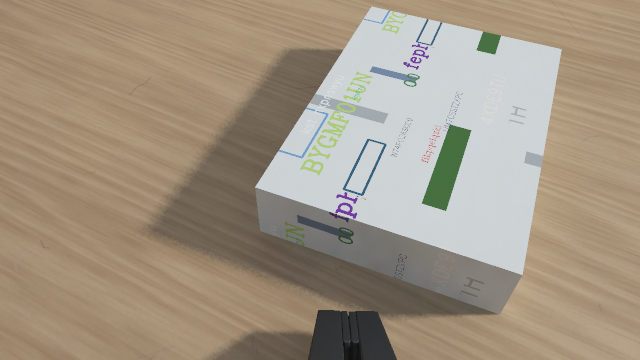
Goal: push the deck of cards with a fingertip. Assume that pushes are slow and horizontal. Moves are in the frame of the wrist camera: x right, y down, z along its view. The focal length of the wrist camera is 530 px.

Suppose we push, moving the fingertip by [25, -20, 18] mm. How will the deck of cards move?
It slides, and turns counterclockwise by about 10° (seen from above).

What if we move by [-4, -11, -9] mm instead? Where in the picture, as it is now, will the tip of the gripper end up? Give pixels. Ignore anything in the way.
[332, 291]
